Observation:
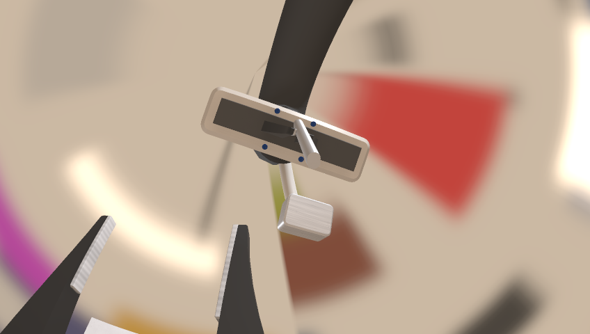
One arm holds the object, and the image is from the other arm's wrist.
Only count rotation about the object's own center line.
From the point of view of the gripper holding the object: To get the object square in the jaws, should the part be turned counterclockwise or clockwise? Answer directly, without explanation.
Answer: counterclockwise
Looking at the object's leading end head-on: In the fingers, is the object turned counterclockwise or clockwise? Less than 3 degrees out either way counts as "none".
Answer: counterclockwise
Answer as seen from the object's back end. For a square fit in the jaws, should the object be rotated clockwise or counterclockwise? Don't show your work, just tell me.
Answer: counterclockwise
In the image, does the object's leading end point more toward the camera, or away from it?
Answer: toward
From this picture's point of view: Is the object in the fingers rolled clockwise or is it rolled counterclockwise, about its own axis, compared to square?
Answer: counterclockwise
